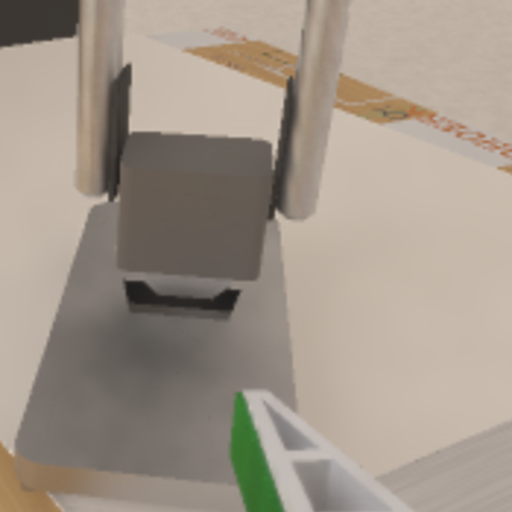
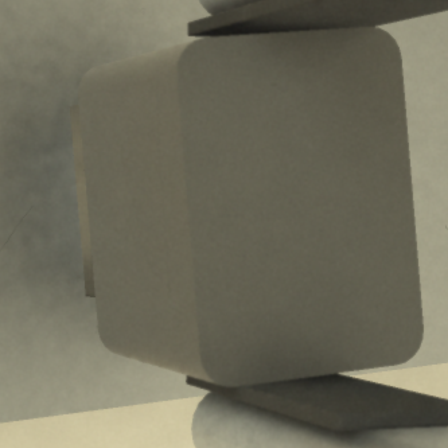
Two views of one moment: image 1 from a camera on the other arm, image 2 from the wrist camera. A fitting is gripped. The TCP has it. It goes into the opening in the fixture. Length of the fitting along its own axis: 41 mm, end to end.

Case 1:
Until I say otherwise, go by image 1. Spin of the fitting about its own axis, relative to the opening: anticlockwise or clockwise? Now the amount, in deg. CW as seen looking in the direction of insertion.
0 degrees
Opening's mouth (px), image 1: x=180, y=300
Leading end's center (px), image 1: x=185, y=288
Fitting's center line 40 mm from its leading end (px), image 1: x=197, y=154
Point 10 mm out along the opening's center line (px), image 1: x=183, y=269
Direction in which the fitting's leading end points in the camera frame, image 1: [-0.01, 0.84, 0.54]
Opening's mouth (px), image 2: x=137, y=195
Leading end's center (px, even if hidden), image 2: x=149, y=203
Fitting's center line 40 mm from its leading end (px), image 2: x=300, y=204
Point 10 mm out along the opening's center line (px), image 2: x=167, y=195
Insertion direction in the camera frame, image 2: [-0.22, 0.00, 0.98]
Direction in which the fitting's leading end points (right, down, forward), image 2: [-0.22, 0.00, 0.97]
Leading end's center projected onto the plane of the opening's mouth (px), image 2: x=138, y=203
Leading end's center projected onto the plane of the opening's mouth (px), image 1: x=184, y=300
